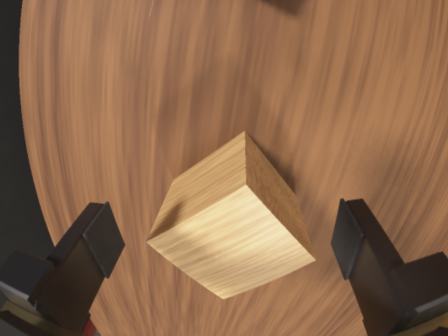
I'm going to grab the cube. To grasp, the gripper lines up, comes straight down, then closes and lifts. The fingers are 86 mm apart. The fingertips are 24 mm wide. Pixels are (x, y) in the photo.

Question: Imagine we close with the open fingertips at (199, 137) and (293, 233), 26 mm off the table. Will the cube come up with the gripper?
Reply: Yes.
